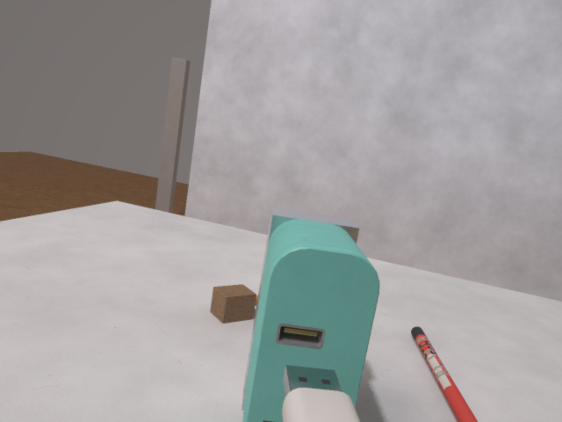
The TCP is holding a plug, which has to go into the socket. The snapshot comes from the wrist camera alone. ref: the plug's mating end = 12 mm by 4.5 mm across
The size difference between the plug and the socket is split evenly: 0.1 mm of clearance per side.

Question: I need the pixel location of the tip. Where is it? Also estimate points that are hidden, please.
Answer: (308,375)
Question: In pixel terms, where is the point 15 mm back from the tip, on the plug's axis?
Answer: (319,416)
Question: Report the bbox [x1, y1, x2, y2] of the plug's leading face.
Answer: [282, 364, 335, 386]
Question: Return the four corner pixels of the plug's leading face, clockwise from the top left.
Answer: (285,364), (335,369), (331,386), (282,381)
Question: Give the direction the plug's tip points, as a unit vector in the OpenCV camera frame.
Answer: [-0.08, -0.20, 0.98]
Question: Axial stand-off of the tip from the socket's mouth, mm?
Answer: 23 mm
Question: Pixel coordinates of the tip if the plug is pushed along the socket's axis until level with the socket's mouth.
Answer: (301,331)
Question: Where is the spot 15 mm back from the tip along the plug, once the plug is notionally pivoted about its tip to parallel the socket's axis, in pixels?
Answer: (315,415)
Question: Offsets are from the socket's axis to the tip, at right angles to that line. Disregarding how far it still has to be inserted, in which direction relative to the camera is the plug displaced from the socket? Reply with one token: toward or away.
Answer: toward
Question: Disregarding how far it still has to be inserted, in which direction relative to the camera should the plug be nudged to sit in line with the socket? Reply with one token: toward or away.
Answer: away
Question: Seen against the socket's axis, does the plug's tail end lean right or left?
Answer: right
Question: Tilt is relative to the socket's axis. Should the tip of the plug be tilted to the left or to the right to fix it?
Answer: The tip should be tilted to the right.
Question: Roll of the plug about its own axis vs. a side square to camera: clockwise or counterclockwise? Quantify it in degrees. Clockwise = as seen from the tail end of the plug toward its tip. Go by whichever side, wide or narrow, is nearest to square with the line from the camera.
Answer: clockwise, 23°
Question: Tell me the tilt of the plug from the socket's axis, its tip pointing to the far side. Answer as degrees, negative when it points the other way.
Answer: -1
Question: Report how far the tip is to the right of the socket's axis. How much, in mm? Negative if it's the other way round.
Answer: 0
